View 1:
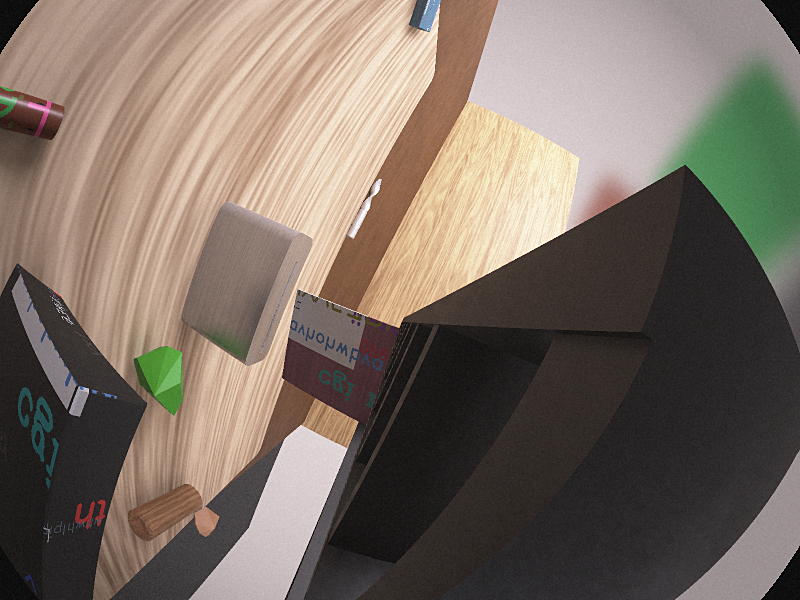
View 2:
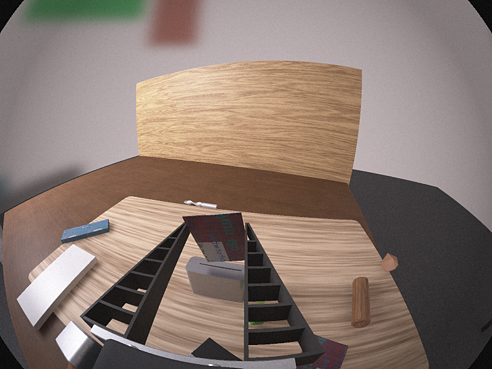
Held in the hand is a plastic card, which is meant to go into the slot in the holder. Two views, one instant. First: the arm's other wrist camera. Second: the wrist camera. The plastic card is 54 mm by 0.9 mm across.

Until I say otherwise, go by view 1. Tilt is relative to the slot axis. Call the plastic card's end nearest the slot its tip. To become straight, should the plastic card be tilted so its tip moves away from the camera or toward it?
It should be tilted so its tip moves toward the camera.

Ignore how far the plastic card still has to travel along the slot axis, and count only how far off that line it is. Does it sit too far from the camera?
Yes.

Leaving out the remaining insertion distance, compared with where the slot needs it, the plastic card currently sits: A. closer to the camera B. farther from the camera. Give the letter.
B

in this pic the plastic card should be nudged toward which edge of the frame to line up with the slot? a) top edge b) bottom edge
a

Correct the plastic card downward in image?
No

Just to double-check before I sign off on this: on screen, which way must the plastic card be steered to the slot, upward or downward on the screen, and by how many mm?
Upward, 10.1 mm

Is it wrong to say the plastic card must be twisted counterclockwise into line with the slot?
Yes
